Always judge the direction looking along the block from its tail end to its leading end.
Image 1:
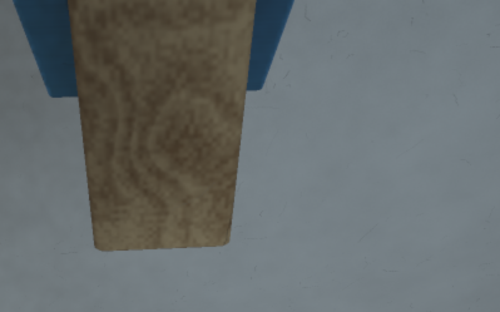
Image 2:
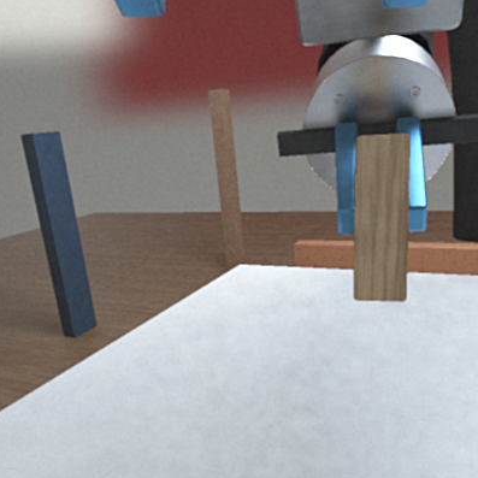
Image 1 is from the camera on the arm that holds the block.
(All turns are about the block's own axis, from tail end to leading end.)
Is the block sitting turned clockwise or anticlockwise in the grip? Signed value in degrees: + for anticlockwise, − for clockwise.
2.2
